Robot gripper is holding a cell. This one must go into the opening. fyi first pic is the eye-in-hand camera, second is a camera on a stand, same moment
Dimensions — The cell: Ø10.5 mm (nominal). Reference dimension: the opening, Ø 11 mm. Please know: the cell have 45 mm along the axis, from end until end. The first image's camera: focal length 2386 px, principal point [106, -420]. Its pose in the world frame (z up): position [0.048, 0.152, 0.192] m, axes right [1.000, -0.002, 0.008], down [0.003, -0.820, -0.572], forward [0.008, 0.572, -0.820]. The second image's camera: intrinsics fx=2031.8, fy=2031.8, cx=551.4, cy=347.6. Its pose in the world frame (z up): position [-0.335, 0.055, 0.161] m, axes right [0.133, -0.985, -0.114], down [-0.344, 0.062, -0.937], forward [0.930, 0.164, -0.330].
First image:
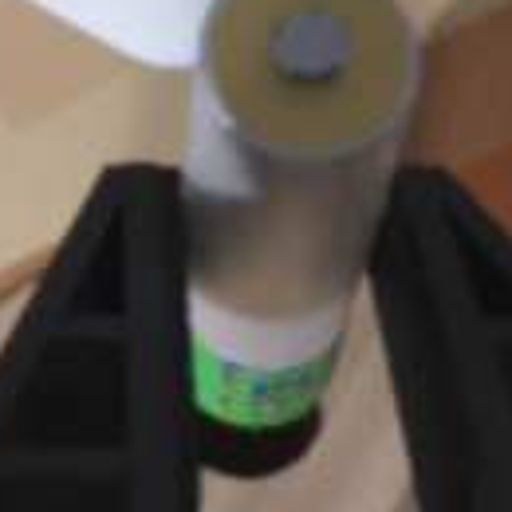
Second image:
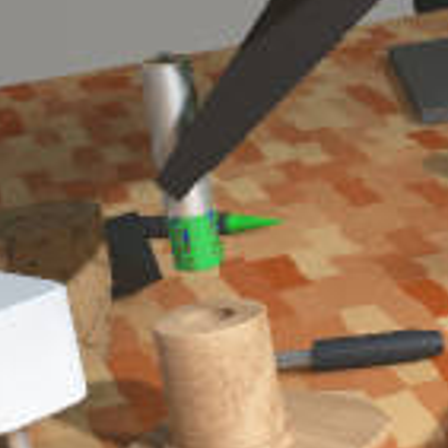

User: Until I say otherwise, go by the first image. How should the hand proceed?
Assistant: It's lined up and straight, so push it straight in.
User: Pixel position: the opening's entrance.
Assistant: [243, 393]
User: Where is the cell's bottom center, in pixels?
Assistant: [254, 341]
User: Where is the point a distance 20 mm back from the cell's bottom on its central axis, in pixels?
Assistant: [275, 229]
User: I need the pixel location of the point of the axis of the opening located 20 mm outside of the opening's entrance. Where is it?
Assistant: [262, 294]
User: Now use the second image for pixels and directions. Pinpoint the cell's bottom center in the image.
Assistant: [199, 265]
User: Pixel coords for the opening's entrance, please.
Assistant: [208, 316]
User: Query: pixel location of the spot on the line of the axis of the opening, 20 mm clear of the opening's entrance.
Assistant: [192, 225]
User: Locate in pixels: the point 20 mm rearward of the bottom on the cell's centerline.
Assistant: [183, 173]
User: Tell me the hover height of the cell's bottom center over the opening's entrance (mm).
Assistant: 11
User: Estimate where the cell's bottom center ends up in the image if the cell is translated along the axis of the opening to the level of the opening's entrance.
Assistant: [208, 316]
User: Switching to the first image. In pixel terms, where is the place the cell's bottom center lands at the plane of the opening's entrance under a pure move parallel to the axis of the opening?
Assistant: [244, 394]
